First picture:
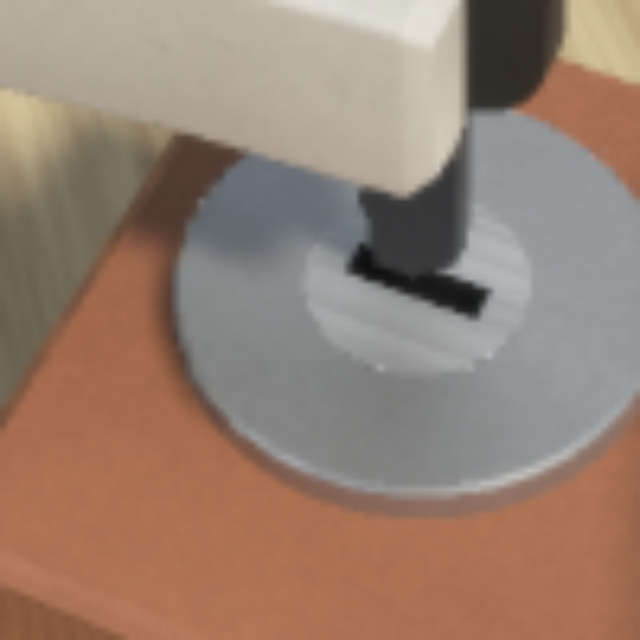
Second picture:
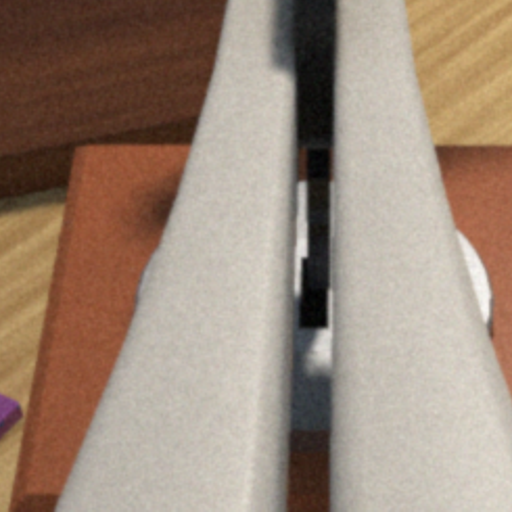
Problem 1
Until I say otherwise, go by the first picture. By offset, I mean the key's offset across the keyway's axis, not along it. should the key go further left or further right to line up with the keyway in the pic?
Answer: further right
